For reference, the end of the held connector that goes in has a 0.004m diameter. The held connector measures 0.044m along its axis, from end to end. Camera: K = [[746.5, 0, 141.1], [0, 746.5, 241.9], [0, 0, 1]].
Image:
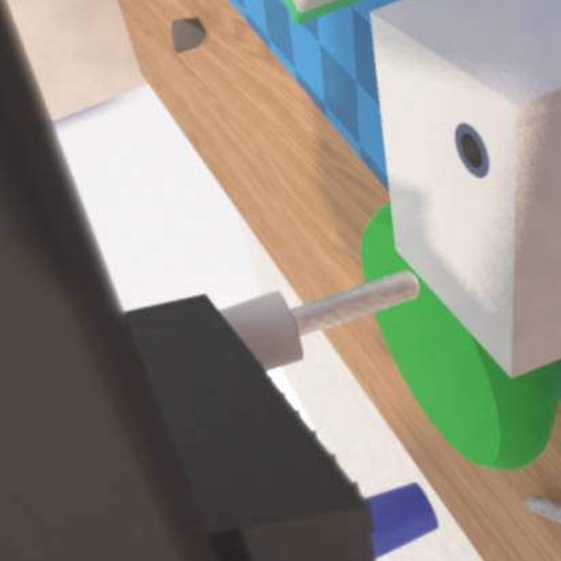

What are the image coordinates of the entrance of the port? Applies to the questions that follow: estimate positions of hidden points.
[471, 150]

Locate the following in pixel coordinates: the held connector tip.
[414, 282]

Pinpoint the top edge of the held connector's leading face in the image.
[410, 272]

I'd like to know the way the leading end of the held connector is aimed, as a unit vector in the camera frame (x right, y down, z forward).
[0.95, -0.32, 0.00]

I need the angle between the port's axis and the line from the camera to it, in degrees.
65°

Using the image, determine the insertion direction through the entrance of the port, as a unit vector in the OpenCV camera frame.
[0.93, -0.37, 0.02]

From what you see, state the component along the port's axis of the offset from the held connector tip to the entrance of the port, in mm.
7.9 mm

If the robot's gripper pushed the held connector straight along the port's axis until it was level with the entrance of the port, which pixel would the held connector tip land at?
[468, 261]

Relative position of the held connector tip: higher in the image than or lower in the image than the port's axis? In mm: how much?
lower, 12.9 mm

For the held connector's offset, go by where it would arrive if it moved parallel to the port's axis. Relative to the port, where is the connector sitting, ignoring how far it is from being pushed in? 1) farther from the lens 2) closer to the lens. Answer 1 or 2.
1

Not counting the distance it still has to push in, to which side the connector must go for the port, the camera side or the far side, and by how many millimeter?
To the camera side, 14.3 mm.

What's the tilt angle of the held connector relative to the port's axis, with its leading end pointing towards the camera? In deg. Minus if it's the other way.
1
